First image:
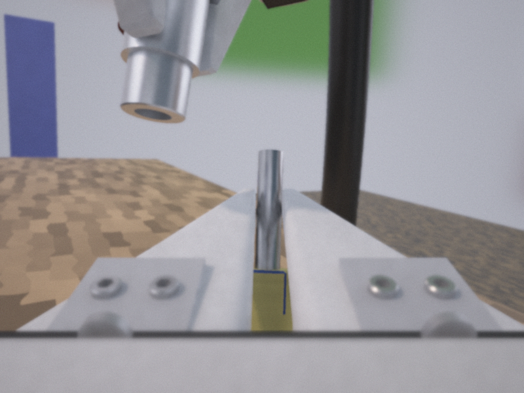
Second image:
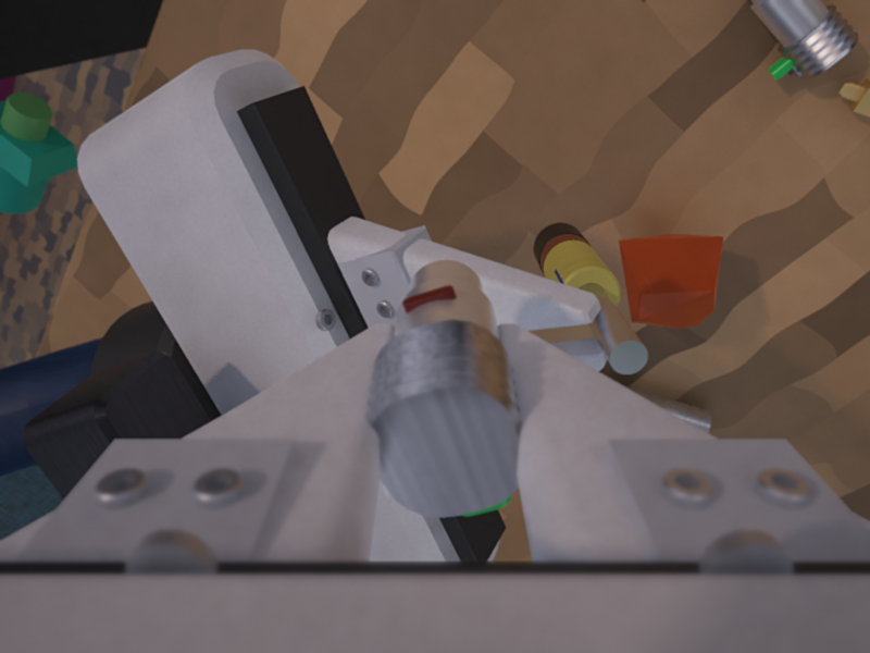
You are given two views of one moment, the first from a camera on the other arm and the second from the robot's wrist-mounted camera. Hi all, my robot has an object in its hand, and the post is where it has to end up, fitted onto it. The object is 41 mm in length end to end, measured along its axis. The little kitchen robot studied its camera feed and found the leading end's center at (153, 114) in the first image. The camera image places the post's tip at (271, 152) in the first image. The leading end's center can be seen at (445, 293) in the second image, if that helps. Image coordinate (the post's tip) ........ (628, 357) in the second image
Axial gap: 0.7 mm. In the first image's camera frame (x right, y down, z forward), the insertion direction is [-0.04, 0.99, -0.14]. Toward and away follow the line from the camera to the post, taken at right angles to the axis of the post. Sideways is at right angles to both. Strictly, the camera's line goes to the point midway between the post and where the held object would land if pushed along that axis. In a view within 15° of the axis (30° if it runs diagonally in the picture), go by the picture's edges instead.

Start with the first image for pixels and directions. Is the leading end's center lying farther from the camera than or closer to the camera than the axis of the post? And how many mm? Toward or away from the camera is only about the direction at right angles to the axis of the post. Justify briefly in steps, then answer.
The first image: leading end at (153, 114), post at (271, 152)
The second image: leading end at (445, 293), post at (628, 357)
Let g be the gap along the axis, d the offset away from the first image's camera, and s the offset to the right in the first image
s ≈ -26.7 mm
In the first image it looks 6.6 mm out along the axis: 0.97 g - 0.23 d - 0.03 s = 6.6
In the second image it looks -19.7 mm across the axis (right is positive): 1.0 d - 0.08 s = -19.7
Solving: g = 0.8 mm, d = -21.8 mm
=> 21.8 mm closer
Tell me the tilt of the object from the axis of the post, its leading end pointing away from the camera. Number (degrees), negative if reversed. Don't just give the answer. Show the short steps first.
Leading end at (153, 114)
20 mm back along its center line: (168, 18)
If it were straight, that would be at (161, 20)
The difference has a component of 3.0 px closer to the camera
At about 2.9 px/mm, that's 3.0 / 2.9 = 1.0 mm
Its back end leans asin(1.0 / 20) = 3° that way, so its leading end points farther from the camera
=> 3
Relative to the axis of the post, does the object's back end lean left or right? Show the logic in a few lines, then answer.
Leading end at (153, 114)
20 mm back along its center line: (168, 18)
If it were straight, that would be at (161, 20)
The difference has a component of 7.9 px right
At about 5.05 px/mm, that's 7.9 / 5.05 = 1.6 mm
Its back end leans asin(1.6 / 20) = 5° that way, so its leading end points left
=> Right
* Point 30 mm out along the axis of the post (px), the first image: (274, 45)
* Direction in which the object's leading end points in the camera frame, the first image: [-0.12, 0.99, -0.10]
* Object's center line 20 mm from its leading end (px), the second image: (446, 356)
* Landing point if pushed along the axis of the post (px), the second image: (445, 292)
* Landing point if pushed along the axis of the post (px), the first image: (153, 118)
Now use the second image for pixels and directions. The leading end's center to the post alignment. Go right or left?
Right
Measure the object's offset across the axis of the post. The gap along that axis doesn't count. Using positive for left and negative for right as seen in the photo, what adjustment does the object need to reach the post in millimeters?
-25.3 mm
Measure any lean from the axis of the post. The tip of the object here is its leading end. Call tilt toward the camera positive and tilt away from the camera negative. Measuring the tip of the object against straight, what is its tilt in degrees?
+5°
